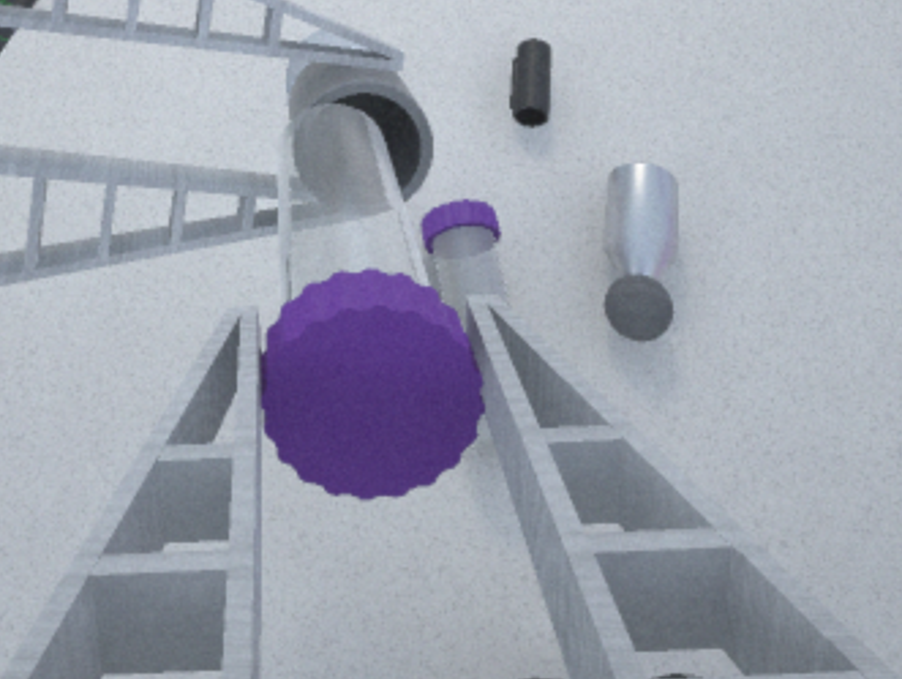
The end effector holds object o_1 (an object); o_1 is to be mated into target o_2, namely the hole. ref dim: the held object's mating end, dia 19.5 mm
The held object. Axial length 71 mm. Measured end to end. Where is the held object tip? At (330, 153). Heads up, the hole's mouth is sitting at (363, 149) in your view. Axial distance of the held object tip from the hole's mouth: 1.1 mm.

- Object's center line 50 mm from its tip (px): (355, 302)
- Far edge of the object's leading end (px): (344, 196)
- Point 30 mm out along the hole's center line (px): (383, 205)
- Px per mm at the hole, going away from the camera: 5.4
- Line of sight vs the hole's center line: 16.8 degrees
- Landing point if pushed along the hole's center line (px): (330, 151)
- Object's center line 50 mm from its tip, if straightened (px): (356, 262)
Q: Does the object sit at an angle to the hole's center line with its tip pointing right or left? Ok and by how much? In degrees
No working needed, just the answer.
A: Right, 1.9 degrees
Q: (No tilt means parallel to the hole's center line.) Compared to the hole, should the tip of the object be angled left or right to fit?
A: Left.
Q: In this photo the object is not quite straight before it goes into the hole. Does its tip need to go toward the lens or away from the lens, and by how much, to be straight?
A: Away from the lens, 6.0°
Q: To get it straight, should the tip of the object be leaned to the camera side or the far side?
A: Lean it 6.0° to the far side.
